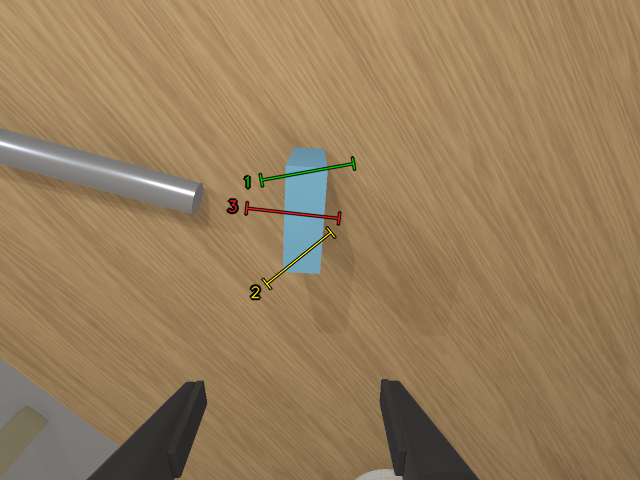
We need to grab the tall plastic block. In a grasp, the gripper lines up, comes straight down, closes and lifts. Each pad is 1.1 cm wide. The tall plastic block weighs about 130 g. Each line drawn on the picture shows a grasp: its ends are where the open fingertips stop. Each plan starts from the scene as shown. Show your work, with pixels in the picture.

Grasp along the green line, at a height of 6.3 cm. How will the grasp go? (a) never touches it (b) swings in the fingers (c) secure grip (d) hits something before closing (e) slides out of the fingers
Open fingertips: [261, 180] and [353, 163]
Way in: clear.
The fingers overlap it by 2.5 cm from their tips.
Width at the pads: 2.6 cm
Once gripped, the pads press on it about 5° from head-on.
Weight: about 130 g
Center of mass: [305, 203], 2.7 cm horizontally from the middle of where it's gripped
The pads can hold that.
Answer: c

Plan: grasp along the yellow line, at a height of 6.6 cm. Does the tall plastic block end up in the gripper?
Open fingertips: [266, 283] and [330, 232]
Way in: clear.
The fingers overlap it by 2.3 cm from their tips.
They meet a corner or a slope.
That's too steep for friction to hold.
Answer: No.
